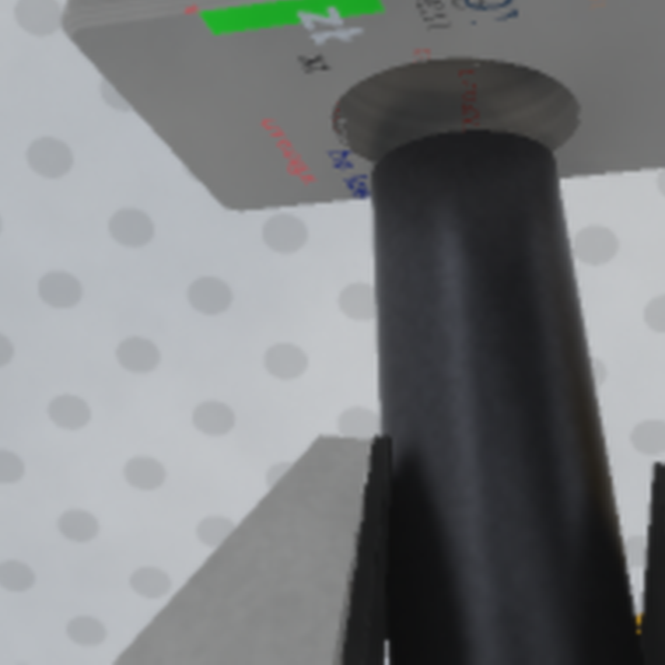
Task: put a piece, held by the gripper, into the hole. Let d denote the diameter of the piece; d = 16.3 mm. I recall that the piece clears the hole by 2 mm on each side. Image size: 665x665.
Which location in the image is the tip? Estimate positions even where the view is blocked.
(463, 173)
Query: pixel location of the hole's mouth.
(455, 122)
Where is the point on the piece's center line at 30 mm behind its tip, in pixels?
(510, 616)
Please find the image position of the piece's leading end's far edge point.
(465, 211)
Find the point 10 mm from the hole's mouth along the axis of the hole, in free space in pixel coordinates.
(461, 247)
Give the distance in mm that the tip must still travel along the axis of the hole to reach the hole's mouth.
0.6 mm
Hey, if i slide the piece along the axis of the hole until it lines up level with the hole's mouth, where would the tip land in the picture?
(463, 167)
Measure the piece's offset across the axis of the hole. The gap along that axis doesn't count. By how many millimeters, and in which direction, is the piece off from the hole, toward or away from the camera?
8.5 mm away from the camera
